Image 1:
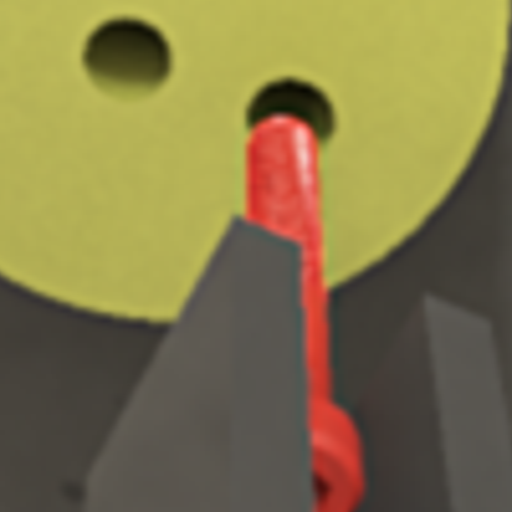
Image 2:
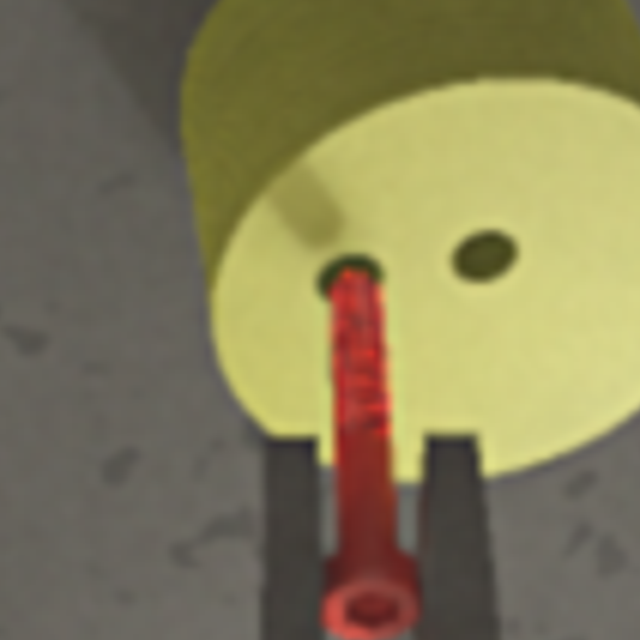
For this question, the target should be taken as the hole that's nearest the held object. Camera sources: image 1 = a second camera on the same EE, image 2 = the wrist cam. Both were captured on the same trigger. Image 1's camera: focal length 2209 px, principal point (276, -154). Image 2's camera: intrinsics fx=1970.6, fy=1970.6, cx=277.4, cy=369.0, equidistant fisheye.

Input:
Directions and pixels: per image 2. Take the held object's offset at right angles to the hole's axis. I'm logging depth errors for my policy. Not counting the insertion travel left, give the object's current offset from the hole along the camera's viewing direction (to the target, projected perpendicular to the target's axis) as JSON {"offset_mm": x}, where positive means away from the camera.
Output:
{"offset_mm": -1.0}

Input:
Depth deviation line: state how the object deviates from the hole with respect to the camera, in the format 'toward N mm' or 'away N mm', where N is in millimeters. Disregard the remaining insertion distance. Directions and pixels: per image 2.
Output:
toward 1.0 mm

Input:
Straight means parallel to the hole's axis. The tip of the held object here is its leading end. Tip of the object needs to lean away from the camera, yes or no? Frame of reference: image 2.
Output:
No

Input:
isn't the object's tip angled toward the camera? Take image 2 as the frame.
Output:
no

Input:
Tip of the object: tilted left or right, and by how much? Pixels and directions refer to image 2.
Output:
Right by 7°

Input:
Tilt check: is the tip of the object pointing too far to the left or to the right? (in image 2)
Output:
right
